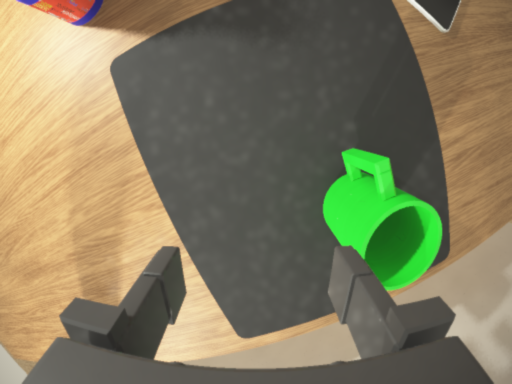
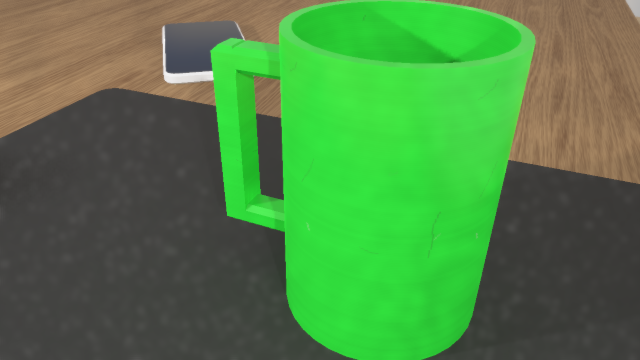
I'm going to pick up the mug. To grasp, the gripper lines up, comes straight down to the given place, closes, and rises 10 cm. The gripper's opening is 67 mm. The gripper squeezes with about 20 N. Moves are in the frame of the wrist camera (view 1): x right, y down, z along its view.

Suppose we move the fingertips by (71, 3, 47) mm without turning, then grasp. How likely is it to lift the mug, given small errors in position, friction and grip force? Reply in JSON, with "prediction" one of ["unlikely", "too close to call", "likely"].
{"prediction": "too close to call"}

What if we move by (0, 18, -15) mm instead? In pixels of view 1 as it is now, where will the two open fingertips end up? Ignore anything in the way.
(176, 319) and (336, 319)

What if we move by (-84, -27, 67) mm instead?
(108, 203) and (185, 204)

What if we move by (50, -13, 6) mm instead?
(292, 243) and (414, 236)

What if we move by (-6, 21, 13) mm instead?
(181, 300) and (309, 301)

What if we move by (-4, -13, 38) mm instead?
(193, 230) and (306, 230)

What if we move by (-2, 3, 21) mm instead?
(191, 264) and (316, 264)

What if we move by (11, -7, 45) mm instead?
(221, 238) and (328, 237)

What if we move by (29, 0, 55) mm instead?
(249, 246) and (347, 244)
